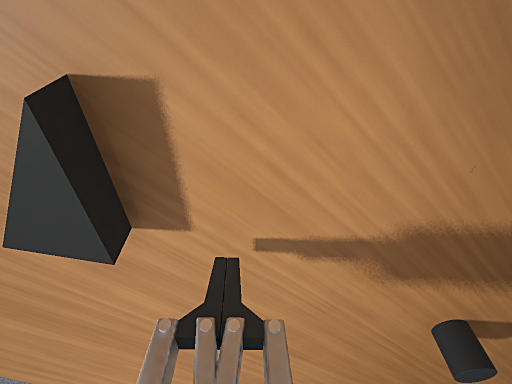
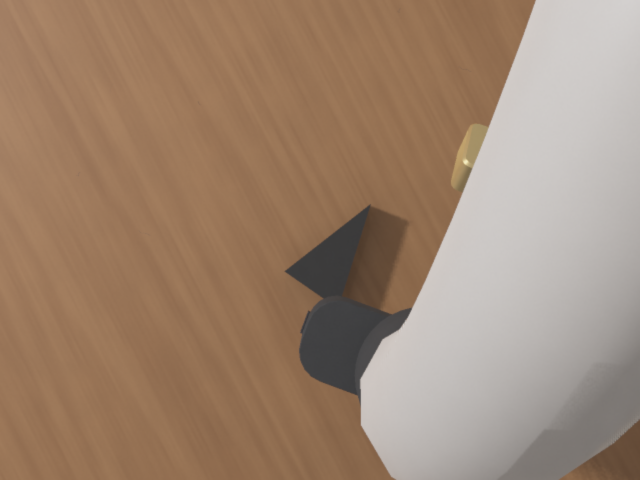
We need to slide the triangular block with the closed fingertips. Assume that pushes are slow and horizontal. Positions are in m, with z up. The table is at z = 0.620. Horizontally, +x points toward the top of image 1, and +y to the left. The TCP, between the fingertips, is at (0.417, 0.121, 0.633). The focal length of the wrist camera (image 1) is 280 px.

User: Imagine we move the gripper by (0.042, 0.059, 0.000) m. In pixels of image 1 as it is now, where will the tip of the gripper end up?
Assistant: (66, 197)

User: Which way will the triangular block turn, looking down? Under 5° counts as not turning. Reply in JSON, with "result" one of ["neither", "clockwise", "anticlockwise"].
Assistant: {"result": "neither"}

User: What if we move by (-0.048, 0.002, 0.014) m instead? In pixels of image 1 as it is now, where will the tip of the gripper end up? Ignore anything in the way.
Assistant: (227, 339)

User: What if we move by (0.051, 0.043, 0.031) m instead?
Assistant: (52, 244)

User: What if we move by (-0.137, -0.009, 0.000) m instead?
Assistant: (250, 372)

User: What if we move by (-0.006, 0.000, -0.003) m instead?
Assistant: (228, 265)
